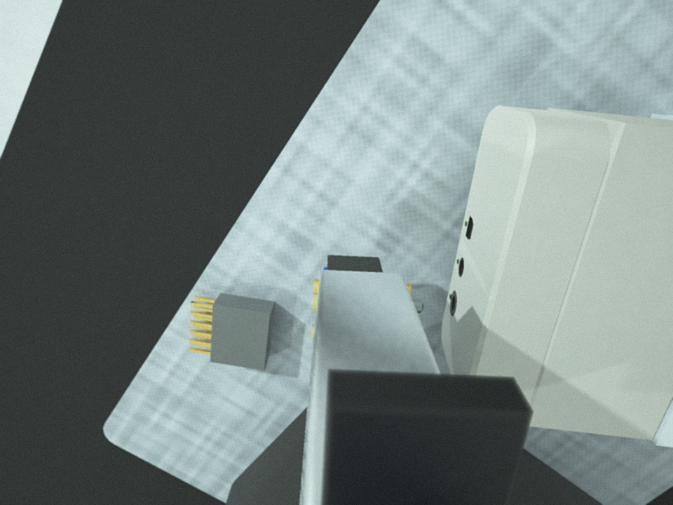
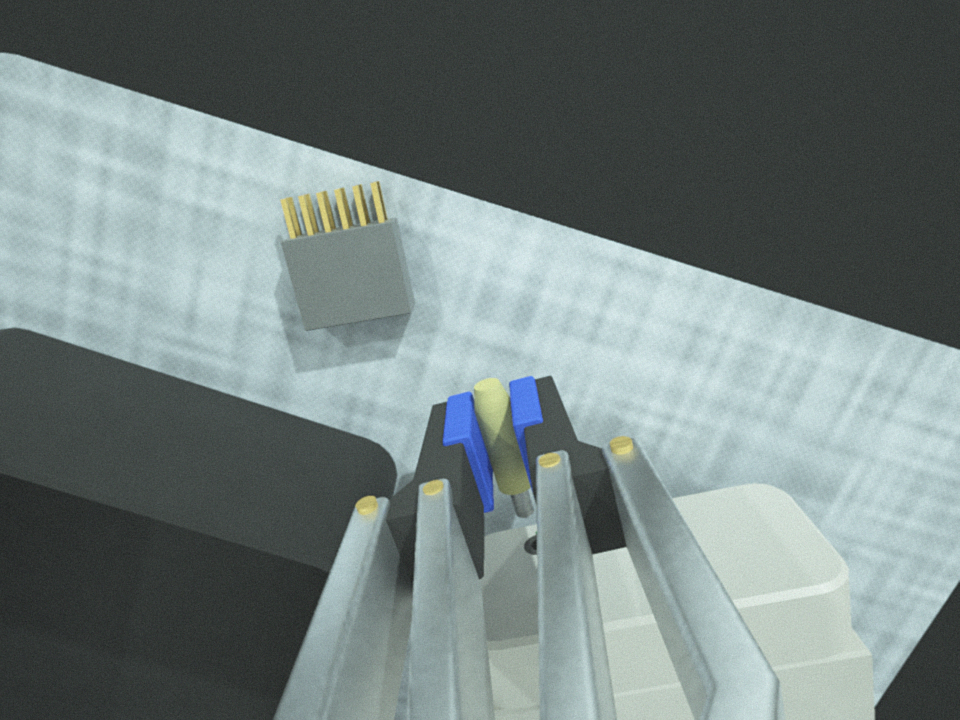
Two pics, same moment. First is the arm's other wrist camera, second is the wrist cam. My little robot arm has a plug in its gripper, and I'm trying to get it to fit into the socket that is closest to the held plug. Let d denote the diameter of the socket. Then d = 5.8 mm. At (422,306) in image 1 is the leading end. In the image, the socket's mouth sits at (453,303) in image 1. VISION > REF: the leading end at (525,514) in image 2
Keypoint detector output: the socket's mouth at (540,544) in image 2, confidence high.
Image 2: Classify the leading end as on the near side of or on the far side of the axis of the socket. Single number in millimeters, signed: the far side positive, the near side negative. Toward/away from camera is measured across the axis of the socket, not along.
-1

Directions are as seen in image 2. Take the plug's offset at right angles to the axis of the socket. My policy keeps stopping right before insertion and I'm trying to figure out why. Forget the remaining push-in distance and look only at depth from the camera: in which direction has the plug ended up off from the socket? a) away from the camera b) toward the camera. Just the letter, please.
b

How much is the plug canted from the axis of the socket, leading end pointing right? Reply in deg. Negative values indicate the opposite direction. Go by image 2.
3

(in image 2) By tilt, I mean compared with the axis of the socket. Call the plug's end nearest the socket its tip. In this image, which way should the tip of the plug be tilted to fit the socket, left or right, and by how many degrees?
Left, 3 degrees

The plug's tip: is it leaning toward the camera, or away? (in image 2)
away
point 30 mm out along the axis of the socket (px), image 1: (378,295)
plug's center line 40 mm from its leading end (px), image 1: (321,301)
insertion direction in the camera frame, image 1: [0.99, 0.11, -0.02]
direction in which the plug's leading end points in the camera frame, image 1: [1.00, 0.05, 0.02]
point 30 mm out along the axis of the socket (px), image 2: (519,457)
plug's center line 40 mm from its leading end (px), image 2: (490,395)
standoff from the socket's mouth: 12 mm
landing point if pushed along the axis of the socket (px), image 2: (533,548)
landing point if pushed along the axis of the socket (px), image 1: (453,309)

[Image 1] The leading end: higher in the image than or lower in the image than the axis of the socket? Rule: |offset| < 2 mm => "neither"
lower

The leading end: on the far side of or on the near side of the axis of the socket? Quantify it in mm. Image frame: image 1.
0 mm
